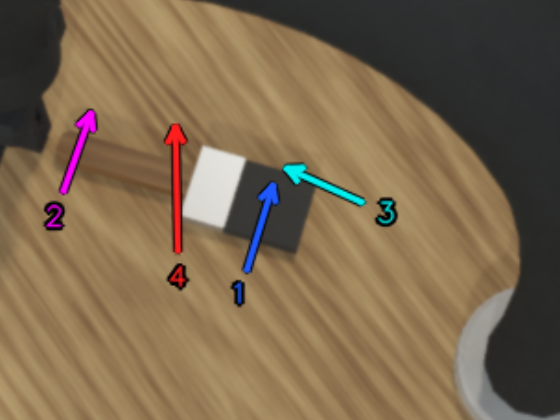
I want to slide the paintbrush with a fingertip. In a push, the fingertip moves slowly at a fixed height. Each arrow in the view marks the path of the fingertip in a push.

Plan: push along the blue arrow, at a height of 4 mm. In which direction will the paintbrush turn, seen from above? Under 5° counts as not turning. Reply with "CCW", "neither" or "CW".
CCW
